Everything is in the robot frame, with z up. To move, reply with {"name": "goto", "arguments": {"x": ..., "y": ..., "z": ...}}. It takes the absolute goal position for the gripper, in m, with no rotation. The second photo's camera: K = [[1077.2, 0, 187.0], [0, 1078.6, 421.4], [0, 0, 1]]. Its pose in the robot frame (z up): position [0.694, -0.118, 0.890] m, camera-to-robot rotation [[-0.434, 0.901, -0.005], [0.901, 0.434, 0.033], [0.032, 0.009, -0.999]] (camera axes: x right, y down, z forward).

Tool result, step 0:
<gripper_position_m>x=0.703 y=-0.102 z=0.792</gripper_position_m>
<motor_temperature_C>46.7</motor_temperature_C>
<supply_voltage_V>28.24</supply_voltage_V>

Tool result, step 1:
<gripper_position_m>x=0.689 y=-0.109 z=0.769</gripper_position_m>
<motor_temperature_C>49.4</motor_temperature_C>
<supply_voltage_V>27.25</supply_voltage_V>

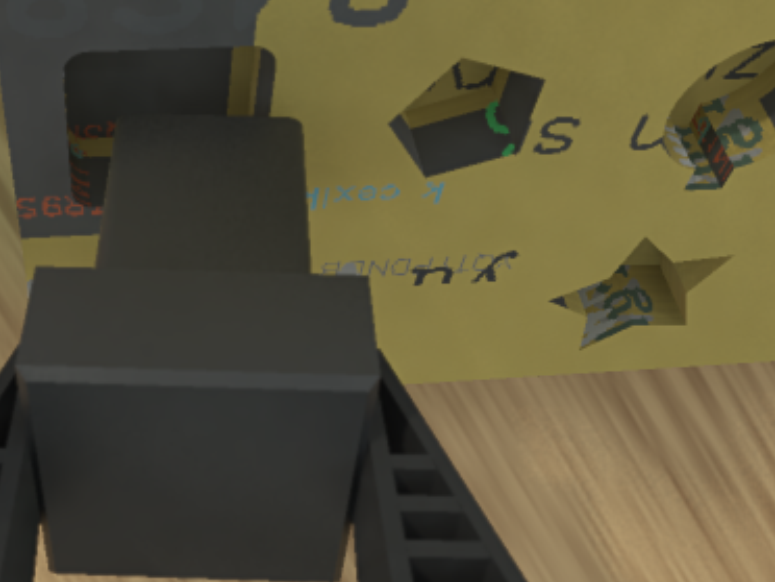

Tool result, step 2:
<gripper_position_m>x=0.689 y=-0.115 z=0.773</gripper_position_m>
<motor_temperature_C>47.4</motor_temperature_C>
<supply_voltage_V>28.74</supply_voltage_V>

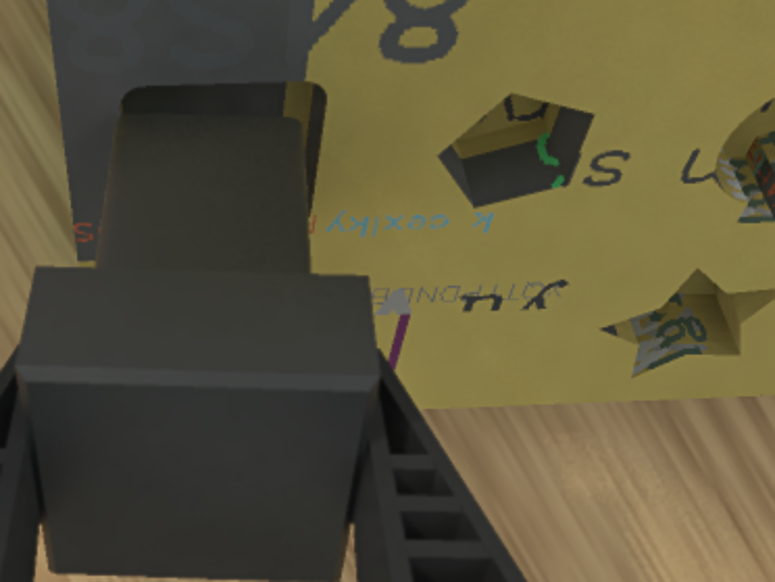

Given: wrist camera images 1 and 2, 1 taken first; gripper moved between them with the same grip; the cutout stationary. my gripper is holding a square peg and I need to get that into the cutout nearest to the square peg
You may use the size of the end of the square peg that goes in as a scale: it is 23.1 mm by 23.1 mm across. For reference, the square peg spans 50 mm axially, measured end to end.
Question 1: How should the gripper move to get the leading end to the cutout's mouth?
{"name": "goto", "arguments": {"x": 0.685, "y": -0.115, "z": 0.772}}
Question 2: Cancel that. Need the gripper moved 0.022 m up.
{"name": "goto", "arguments": {"x": 0.689, "y": -0.115, "z": 0.795}}
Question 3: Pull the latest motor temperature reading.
47.4 C
